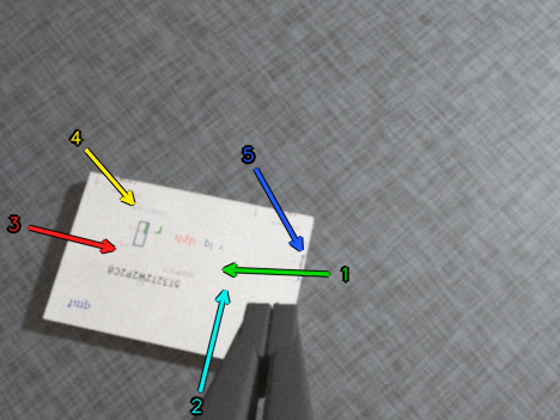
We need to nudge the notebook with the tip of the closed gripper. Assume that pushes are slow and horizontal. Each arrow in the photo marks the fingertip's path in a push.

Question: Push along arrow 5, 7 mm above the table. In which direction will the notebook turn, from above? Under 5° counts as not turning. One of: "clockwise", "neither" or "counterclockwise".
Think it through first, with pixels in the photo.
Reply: The push goes from (256, 169) to (300, 248).
In the photo, it goes mostly down.
The center of mass is at (183, 267).
The push's line passes right of the center of mass.
Pushing down, right of the center of mass, turns it clockwise.
Answer: clockwise
